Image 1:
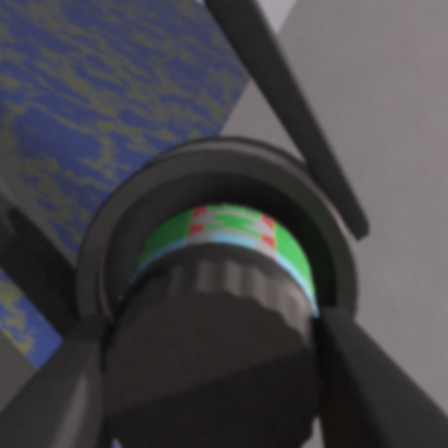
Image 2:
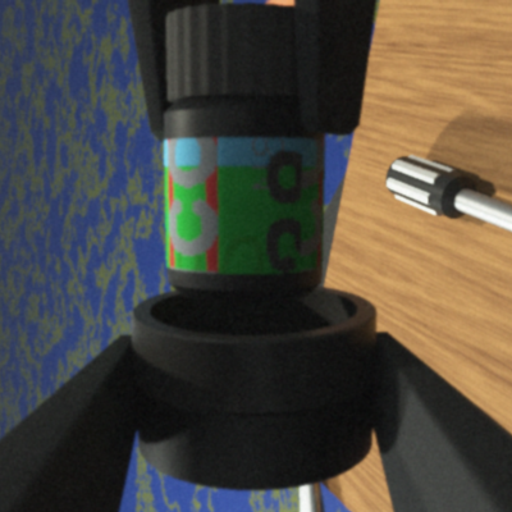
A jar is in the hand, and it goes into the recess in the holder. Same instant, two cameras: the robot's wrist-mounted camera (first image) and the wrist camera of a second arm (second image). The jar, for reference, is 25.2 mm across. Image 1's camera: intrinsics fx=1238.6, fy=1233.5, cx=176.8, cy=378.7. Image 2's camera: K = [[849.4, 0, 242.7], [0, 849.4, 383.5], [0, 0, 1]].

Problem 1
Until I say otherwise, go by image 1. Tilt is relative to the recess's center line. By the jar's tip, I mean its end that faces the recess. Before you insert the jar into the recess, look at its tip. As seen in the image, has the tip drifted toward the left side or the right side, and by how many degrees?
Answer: The left side, 2 degrees
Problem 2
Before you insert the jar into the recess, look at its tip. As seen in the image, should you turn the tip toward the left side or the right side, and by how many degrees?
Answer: The right side, 2 degrees
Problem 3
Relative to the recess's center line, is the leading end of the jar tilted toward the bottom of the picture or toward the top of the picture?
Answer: Up
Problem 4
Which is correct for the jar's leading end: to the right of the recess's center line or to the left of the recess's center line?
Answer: Right
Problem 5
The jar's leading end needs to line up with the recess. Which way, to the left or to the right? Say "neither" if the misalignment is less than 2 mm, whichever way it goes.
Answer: neither
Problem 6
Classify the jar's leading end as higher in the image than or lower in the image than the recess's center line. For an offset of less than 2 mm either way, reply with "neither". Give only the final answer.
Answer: neither
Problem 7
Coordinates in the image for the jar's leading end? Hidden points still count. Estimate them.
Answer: (220, 287)
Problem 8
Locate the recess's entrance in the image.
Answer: (215, 292)
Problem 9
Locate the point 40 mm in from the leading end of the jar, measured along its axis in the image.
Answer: (211, 389)
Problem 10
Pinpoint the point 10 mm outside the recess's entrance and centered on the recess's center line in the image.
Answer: (210, 307)
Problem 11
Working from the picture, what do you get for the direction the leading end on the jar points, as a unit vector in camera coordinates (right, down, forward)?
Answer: [0.06, -0.35, 0.94]
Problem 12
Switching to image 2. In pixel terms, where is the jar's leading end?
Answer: (244, 292)
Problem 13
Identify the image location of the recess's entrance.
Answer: (253, 307)
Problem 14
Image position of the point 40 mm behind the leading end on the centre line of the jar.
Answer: (245, 31)
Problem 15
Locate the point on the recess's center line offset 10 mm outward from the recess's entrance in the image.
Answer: (252, 247)
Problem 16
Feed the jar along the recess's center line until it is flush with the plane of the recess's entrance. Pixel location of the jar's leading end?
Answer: (244, 308)
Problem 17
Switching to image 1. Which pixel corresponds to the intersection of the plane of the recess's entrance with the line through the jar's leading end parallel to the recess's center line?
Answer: (221, 284)
